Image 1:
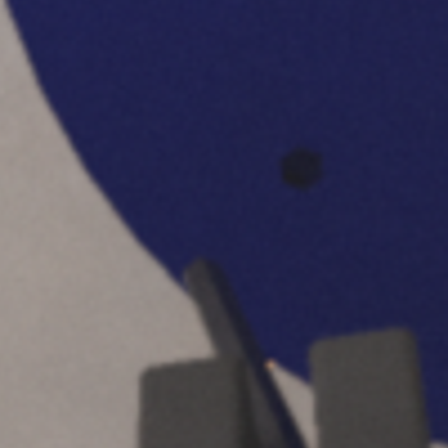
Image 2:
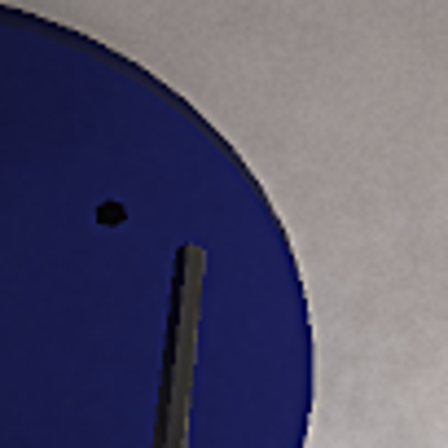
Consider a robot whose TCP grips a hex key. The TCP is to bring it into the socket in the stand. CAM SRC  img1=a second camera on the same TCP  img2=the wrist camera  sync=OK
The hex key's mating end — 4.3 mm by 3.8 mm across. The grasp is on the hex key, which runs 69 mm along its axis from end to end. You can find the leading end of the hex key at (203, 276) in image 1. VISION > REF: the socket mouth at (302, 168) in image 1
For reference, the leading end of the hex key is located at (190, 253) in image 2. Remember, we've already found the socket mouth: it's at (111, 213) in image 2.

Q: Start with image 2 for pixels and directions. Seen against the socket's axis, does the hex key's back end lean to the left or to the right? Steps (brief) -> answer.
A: Tip at (190, 253)
30 mm back along its center line: (174, 399)
If it were straight, that would be at (208, 385)
The difference has a component of 35.3 px to the left
At about 8.03 px/mm, that's 35.3 / 8.03 = 4.4 mm
Its back end leans asin(4.4 / 30) = 8° that way, so its tip points to the right
Answer: left
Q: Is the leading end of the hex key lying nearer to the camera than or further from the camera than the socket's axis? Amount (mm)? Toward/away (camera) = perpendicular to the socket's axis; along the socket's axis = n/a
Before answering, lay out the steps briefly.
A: Image 2: tip at (190, 253), socket at (111, 213)
Image 1: tip at (203, 276), socket at (302, 168)
Let g be the gap along the axis, d the offset away from image 2's camera, and s the offset to the right in image 2
s ≈ 10.7 mm
In image 2 it looks 6.3 mm out along the axis: 0.53 g + 0.85 d - 0.04 s = 6.3
In image 1 it looks 10.3 mm out along the axis: 0.28 g - 0.96 d + 0.06 s = 10.3
Solving: g = 19.6 mm, d = -4.3 mm
Answer: nearer, 4.3 mm
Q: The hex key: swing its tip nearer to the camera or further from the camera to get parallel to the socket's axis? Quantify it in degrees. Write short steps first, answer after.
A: If it were straight, the hex key would be seen about 34° from end-on
It's seen about 38° from end-on
Its back end leans 38 - 34 = 4° further from the camera, so its tip points nearer to the camera
Answer: further, 4 degrees
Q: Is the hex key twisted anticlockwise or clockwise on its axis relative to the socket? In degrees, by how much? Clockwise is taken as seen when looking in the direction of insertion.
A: anticlockwise, 1 degree
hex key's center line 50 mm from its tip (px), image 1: (271, 428)
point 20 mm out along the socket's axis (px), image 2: (116, 288)
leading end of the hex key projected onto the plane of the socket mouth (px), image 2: (180, 182)
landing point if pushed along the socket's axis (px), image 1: (208, 216)
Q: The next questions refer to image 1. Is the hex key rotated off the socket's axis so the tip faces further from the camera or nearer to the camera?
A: further
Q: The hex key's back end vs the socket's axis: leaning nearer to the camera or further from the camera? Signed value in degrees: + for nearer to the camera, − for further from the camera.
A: 5
